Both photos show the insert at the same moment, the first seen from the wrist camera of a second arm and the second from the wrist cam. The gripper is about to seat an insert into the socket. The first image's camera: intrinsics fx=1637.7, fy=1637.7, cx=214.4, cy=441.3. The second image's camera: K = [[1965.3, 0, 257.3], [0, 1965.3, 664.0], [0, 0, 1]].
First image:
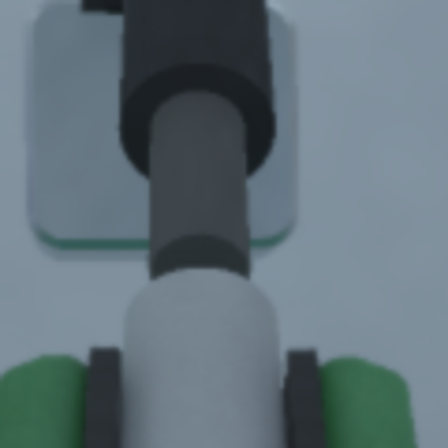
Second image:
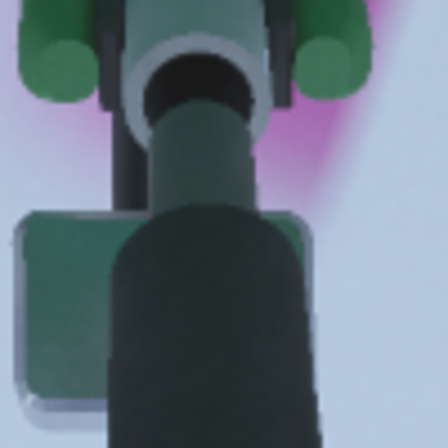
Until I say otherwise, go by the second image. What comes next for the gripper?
It's lined up and straight, so push it straight in.
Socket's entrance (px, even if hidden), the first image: (200, 328)
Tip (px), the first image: (199, 272)
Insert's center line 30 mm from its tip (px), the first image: (195, 43)
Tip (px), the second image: (200, 146)
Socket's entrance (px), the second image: (198, 103)
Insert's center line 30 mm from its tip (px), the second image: (213, 409)
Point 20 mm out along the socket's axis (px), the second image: (205, 258)
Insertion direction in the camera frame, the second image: [-0.05, -0.71, 0.70]
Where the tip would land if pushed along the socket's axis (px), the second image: (198, 103)
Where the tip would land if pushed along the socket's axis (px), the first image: (200, 328)
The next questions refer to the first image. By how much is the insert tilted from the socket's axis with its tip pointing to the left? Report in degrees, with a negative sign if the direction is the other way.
0
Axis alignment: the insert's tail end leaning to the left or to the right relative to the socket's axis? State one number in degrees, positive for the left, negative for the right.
0
